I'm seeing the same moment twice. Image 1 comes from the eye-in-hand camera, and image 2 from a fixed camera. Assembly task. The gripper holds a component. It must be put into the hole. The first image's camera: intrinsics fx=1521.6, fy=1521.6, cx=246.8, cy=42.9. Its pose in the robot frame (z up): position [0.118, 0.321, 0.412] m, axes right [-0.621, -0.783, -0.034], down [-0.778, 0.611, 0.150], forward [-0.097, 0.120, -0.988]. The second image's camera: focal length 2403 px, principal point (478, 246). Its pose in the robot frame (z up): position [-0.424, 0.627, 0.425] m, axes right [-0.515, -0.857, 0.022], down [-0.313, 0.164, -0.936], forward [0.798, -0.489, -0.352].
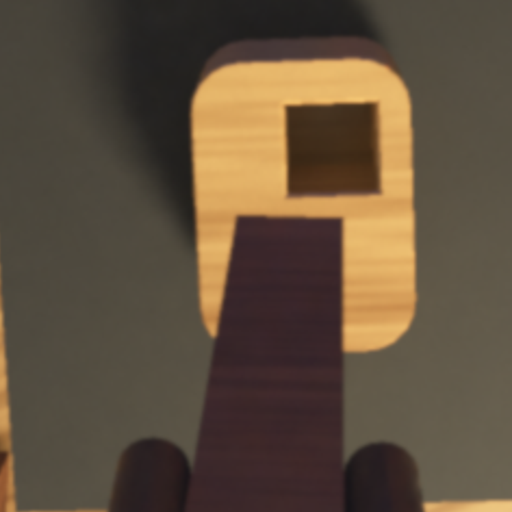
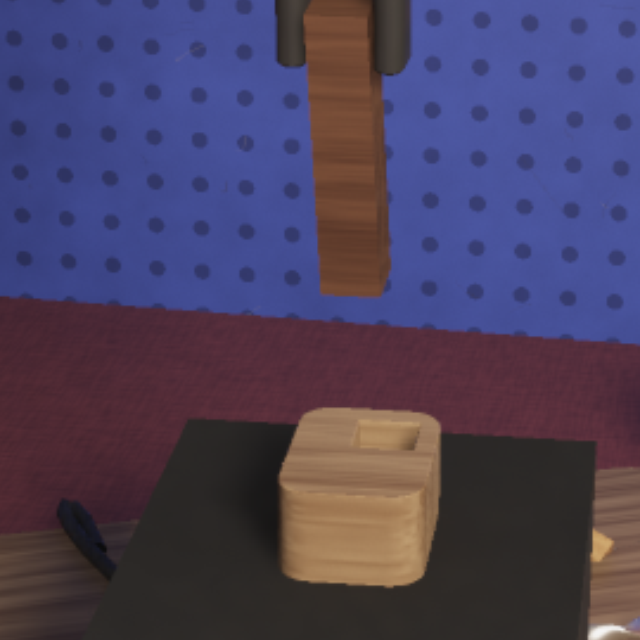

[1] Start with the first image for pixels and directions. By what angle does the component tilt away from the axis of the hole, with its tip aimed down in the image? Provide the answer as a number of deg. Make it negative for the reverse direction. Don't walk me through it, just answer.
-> -8
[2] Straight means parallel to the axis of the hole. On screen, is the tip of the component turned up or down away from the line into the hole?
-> up
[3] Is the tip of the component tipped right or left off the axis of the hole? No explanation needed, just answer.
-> right
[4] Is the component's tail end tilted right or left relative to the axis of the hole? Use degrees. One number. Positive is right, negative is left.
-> -2
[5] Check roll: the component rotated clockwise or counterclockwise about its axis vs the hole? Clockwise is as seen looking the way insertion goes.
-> clockwise
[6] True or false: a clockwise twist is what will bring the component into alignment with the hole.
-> False
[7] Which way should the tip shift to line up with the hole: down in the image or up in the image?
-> up
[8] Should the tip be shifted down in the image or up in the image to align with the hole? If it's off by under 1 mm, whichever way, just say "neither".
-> up
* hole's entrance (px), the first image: (331, 148)
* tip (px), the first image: (289, 265)
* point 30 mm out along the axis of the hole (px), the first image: (335, 192)
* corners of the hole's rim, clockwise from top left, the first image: (283, 104), (376, 101), (378, 192), (286, 195)
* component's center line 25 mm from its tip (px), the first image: (282, 349)
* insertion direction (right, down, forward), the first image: [0.03, -0.15, 0.99]
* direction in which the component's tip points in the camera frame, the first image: [0.06, -0.29, 0.96]
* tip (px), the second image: (356, 281)
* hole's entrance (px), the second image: (385, 434)
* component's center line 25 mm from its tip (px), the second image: (351, 192)
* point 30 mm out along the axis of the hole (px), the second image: (386, 327)
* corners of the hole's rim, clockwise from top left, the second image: (359, 420), (419, 423), (412, 449), (351, 445)
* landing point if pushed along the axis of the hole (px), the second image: (355, 444)
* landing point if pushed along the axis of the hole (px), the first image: (291, 187)
